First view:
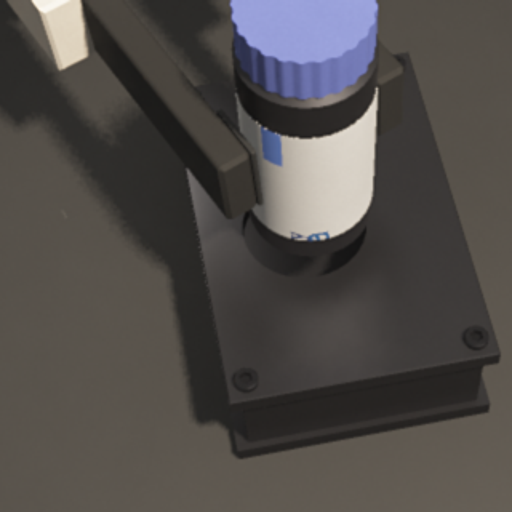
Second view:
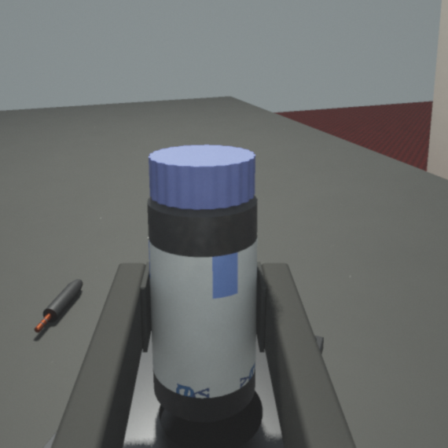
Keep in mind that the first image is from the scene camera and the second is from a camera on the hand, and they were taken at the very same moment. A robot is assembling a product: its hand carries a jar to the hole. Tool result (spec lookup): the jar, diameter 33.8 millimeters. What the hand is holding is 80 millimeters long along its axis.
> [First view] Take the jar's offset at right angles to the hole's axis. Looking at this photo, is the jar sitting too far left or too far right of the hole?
It's sitting too far right.
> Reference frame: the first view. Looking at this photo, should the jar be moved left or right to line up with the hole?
It should be moved left.
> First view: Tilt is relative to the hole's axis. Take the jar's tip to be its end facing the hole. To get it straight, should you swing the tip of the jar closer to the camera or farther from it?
closer
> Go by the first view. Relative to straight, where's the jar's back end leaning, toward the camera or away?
It's leaning toward the camera.
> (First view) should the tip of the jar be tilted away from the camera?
no
